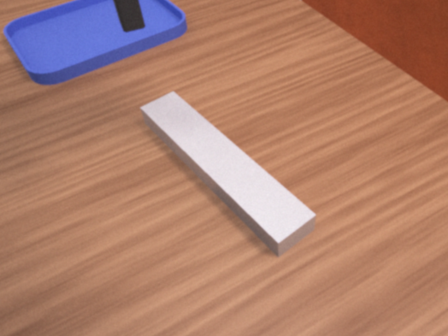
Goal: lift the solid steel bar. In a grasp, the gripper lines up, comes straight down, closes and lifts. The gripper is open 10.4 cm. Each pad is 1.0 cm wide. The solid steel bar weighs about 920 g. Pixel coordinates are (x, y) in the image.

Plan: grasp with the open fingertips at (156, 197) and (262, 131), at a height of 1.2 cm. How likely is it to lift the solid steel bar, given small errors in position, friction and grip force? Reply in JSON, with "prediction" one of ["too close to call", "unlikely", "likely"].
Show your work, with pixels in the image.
Way in: clear.
The fingers overlap it by 0.6 cm from their tips.
Width at the pads: 3.4 cm
Once gripped, the pads press on it head-on.
Weight: about 920 g
Center of mass: (218, 162), 0.1 cm horizontally from the middle of where it's gripped
The pads can hold that.
Answer: {"prediction": "likely"}
